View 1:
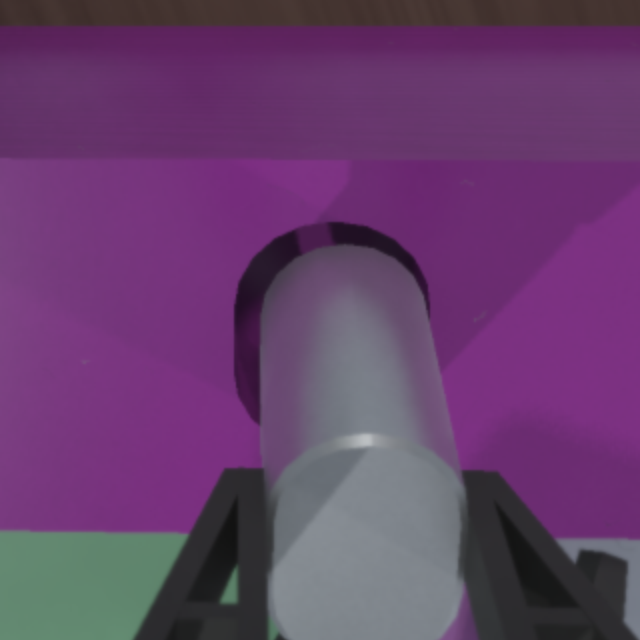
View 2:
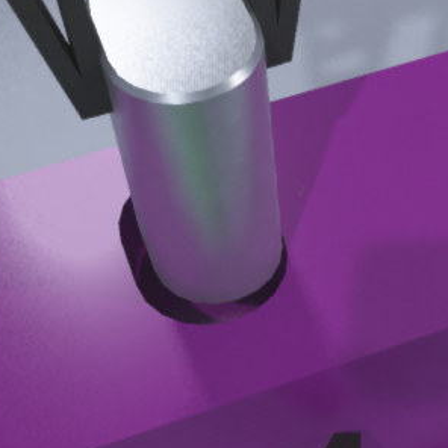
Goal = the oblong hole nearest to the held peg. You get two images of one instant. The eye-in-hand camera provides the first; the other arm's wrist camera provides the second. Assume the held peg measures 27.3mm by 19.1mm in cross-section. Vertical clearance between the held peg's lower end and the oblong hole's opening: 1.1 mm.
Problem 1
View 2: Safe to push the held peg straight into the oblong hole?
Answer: Yes. It's lined up and straight, so push it straight in.
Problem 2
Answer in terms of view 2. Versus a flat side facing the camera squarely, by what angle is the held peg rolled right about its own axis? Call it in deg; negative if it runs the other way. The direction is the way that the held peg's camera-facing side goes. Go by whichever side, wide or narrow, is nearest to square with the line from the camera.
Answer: 9.7
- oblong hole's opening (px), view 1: (330, 340)
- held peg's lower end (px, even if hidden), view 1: (341, 345)
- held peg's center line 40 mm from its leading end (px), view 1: (364, 550)
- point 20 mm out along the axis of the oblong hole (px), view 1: (339, 431)
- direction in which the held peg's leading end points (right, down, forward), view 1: [0.04, -0.43, 0.90]
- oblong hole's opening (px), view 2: (202, 239)
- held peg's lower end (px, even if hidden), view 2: (209, 232)
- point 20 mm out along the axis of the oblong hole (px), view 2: (185, 149)
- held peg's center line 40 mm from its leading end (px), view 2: (173, 27)
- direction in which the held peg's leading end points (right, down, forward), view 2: [0.02, 0.58, 0.82]
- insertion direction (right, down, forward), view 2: [0.02, 0.58, 0.82]
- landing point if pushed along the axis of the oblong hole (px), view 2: (209, 237)
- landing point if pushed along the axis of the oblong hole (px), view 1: (341, 341)
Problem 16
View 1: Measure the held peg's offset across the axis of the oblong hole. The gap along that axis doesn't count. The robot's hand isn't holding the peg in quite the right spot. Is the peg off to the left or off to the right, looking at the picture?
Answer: It's off to the right.
